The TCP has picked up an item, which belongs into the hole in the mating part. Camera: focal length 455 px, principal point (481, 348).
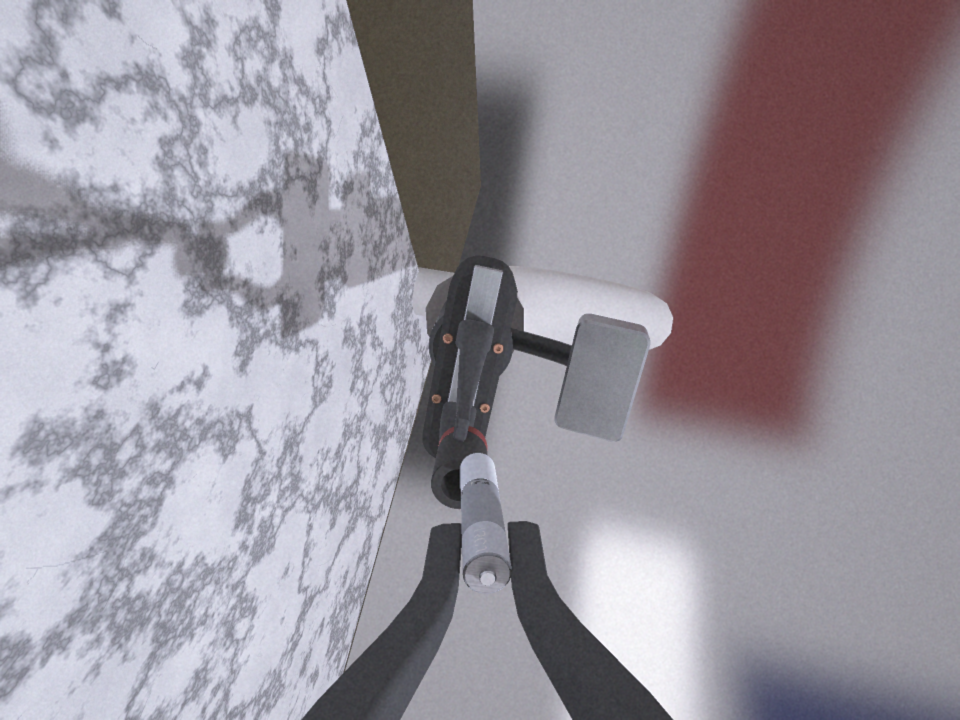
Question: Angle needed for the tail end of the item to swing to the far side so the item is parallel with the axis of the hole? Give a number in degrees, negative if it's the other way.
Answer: 1
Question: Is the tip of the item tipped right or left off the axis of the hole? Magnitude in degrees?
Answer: Left, 4°
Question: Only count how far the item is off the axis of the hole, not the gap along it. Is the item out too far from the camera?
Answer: No
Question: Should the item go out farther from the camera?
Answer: Yes
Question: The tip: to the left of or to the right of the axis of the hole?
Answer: Right
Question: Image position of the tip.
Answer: (477, 467)
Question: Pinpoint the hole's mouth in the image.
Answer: (459, 485)
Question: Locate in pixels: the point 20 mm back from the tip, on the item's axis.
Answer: (481, 507)
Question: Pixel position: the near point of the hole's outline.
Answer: (460, 469)
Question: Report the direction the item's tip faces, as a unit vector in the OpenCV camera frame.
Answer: [-0.06, -0.26, 0.96]
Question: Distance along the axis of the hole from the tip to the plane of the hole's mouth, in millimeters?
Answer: 3.0 mm
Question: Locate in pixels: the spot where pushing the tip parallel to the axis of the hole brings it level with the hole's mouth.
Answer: (477, 463)
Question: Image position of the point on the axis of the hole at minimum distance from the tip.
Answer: (458, 490)
